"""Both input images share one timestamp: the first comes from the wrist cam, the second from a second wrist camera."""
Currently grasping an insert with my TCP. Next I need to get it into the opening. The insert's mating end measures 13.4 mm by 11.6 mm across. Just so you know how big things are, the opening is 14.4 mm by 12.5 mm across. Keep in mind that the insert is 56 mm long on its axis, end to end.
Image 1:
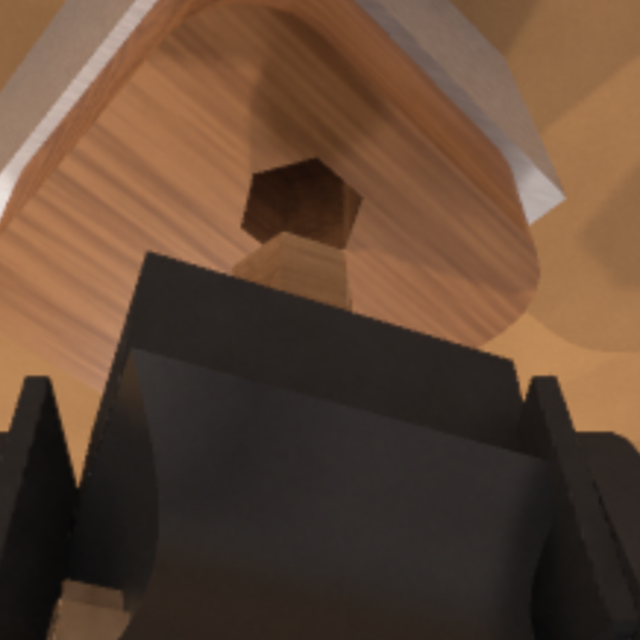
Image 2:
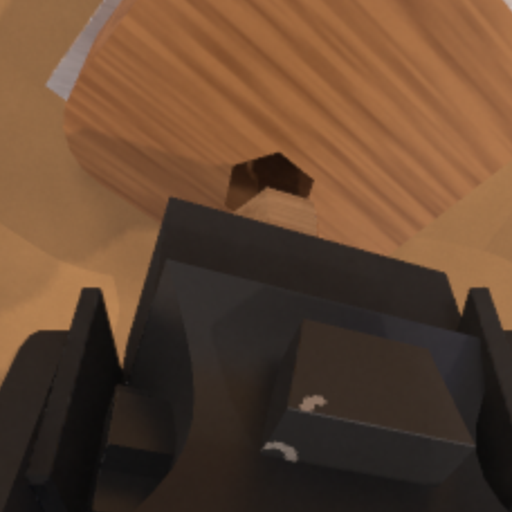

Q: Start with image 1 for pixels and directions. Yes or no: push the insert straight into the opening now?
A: No. Roll the insert 23° clockwise, as seen from its rear end. Move the insert 0.7 mm right and 1.4 mm to the near side. Then push it straight in.
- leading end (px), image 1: (293, 281)
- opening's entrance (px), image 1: (300, 213)
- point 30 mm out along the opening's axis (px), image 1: (298, 405)
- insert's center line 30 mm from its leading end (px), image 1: (289, 511)
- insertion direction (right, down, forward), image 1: [0.03, -0.73, 0.68]
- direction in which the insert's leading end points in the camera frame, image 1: [0.03, -0.73, 0.68]
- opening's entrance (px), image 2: (268, 192)
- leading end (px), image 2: (275, 225)
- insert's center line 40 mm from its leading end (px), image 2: (288, 472)
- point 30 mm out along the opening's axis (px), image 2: (274, 330)
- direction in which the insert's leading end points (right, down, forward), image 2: [-0.03, -0.69, 0.73]
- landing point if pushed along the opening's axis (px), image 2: (273, 185)
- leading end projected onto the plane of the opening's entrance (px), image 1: (294, 223)
